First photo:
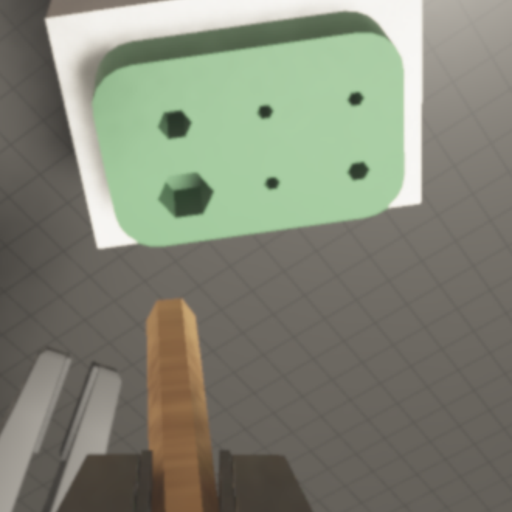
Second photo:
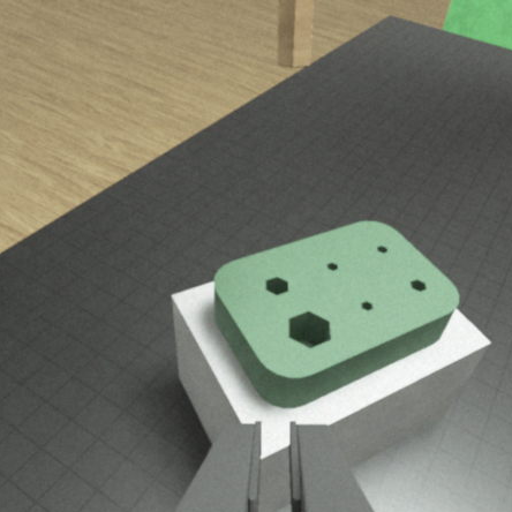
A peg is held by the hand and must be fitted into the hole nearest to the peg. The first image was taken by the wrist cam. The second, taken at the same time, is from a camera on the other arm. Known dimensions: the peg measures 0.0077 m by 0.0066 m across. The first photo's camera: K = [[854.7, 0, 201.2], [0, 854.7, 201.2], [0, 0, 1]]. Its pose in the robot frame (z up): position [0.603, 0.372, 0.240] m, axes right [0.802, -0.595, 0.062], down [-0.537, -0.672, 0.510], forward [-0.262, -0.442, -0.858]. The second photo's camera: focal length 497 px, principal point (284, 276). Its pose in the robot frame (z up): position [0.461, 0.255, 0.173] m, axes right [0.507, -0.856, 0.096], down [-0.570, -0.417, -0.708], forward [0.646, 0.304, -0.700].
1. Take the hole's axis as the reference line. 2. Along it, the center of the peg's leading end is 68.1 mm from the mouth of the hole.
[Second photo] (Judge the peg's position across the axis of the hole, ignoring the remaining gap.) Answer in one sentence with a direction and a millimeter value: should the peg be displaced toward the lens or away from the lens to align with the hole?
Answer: It should be displaced 2 mm away from the lens.

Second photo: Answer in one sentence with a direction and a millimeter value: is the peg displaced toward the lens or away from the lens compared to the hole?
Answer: It is displaced 2 mm toward the lens.

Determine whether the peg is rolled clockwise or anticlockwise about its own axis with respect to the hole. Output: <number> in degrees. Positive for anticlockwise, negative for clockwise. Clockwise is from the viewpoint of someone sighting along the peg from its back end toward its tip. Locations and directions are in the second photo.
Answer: -4

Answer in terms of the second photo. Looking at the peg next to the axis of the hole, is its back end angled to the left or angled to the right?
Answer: Left

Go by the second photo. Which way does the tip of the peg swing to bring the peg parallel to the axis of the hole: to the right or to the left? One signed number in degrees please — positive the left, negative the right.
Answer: 4

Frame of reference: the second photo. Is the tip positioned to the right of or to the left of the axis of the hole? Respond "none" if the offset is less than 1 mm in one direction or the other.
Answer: Left

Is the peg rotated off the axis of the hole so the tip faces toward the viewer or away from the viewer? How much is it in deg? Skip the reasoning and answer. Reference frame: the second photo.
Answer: Toward, 9°

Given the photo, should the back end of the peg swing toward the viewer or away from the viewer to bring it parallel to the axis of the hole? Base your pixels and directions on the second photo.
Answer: Toward
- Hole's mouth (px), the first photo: (174, 124)
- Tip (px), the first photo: (170, 317)
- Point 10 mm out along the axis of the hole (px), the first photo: (176, 144)
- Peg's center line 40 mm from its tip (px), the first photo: (182, 482)
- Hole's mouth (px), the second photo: (277, 285)
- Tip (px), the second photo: (293, 64)
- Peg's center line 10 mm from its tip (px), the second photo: (296, 10)
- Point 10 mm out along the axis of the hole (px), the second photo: (280, 262)
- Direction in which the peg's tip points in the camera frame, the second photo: [-0.03, 0.82, 0.58]
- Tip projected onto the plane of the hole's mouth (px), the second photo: (269, 290)
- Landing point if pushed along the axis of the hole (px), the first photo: (161, 129)
